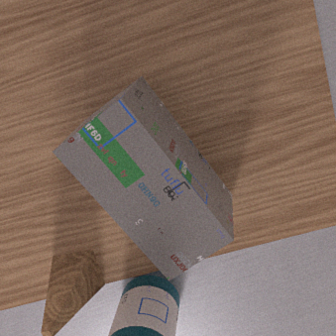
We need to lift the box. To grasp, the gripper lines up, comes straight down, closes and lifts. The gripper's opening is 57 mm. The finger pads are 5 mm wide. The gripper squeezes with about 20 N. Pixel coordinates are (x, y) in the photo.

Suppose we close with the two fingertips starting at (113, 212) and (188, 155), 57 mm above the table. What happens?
It's held firmly, and lifts cleanly.
